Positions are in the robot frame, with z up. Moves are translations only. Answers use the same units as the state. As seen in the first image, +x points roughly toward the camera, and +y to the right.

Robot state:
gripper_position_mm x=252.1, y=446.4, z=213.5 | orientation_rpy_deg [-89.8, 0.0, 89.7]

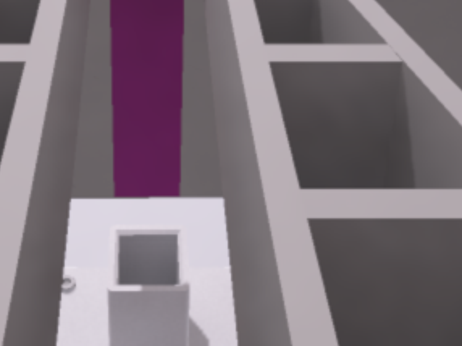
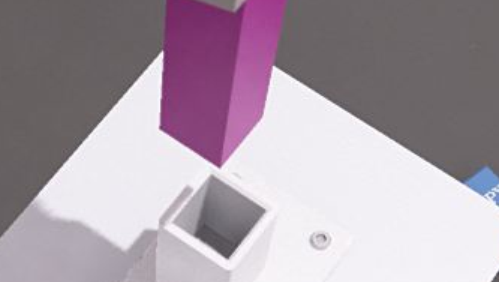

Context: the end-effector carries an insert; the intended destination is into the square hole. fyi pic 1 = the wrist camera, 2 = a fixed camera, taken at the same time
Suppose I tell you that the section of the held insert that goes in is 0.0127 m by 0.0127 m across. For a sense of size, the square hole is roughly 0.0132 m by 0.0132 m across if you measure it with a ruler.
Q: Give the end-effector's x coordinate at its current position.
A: 252.1 mm

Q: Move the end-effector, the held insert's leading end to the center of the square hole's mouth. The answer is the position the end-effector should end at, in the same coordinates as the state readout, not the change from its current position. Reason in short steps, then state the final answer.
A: Now at x=252.1, y=446.4, z=213.5
Move by x=-4.5, y=0.3, z=-28.0
x: 252.1 - 4.5 = 247.6
y: 446.4 + 0.3 = 446.7
z: 213.5 - 28.0 = 185.5
Answer: x=247.6, y=446.7, z=185.5
